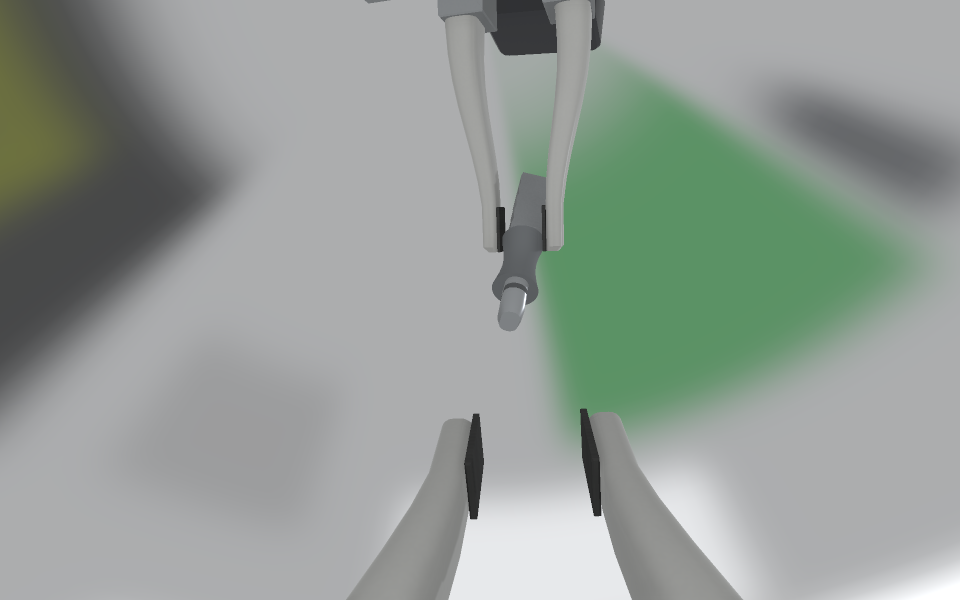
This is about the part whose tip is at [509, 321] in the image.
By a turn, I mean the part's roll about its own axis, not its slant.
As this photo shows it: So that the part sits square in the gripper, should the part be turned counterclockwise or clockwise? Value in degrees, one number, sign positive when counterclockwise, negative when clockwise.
20
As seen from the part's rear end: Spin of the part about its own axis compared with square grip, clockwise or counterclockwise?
Counterclockwise
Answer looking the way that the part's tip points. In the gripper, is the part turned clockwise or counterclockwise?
Counterclockwise
